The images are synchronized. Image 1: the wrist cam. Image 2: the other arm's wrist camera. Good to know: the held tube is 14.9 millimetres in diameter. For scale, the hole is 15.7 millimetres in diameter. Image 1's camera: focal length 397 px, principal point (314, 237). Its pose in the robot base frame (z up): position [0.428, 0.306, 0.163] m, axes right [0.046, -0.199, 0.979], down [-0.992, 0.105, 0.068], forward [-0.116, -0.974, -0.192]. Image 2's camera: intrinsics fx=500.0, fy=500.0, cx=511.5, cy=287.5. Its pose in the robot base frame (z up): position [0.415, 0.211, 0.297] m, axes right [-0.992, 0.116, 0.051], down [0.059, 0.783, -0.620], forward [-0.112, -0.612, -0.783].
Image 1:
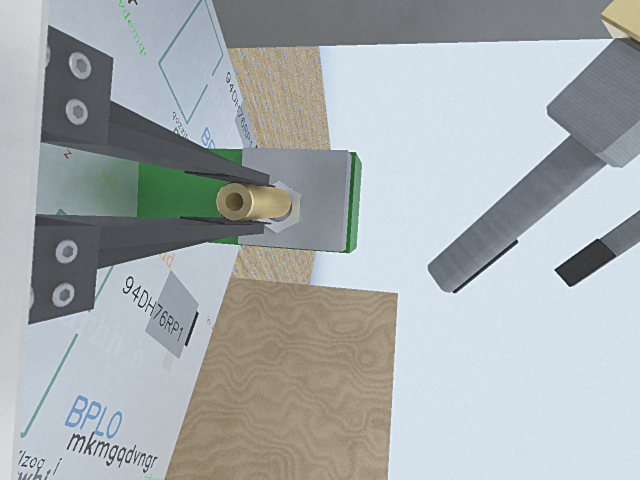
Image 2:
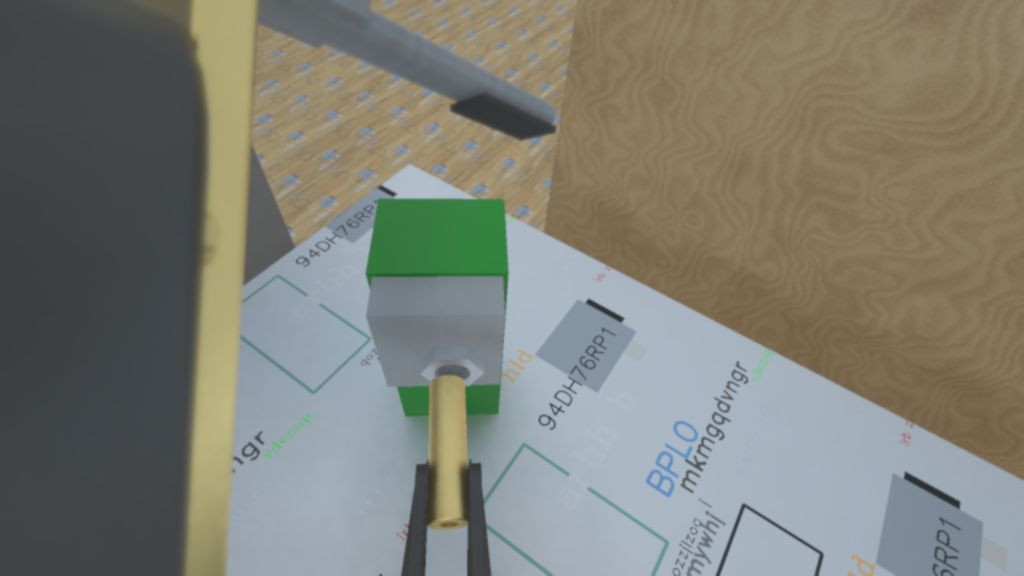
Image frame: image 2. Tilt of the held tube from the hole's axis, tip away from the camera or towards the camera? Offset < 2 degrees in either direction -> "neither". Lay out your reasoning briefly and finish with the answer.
Tip at (447, 383)
50 mm back along its center line: (448, 506)
If it were straight, that would be at (443, 507)
The difference has a component of 0.3 px towards the camera
At about 0.76 px/mm, that's 0.3 / 0.76 = 0.4 mm
Its tail end leans asin(0.4 / 50) = 0° that way
Final answer: neither

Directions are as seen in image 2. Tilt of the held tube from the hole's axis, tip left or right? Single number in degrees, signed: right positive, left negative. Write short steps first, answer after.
Tip at (447, 383)
50 mm back along its center line: (448, 506)
If it were straight, that would be at (443, 507)
The difference has a component of 5.3 px right
At about 2.76 px/mm, that's 5.3 / 2.76 = 1.9 mm
Its tail end leans asin(1.9 / 50) = 2° that way, so its tip points left
Final answer: -2
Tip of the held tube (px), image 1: (276, 202)
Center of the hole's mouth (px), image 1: (277, 207)
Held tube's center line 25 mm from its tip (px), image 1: (261, 202)
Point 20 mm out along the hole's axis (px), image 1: (265, 205)
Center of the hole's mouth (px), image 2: (452, 373)
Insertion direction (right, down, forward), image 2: [-0.05, -0.78, 0.62]
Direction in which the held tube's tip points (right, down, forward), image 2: [-0.09, -0.78, 0.62]
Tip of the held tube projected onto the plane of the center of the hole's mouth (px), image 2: (447, 372)
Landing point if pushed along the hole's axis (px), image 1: (279, 203)

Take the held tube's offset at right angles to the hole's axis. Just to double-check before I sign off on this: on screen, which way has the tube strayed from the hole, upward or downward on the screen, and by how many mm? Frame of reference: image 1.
Upward, 2.1 mm

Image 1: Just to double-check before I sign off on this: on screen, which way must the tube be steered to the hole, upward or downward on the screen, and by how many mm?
Downward, 2.1 mm
